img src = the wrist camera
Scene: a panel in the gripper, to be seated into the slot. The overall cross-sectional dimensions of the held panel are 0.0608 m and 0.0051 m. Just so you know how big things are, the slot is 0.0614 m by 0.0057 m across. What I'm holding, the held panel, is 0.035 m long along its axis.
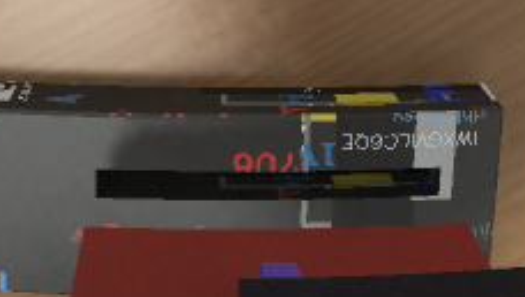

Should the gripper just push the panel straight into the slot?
Yes. It's lined up and straight, so guide it straight in.
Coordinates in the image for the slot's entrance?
[269, 185]
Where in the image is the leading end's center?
[277, 242]
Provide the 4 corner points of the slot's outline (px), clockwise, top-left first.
[95, 169], [441, 167], [438, 195], [95, 198]
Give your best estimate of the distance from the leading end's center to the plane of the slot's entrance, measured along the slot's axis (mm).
22.8 mm
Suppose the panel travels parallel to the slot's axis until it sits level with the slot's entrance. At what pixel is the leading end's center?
[268, 186]
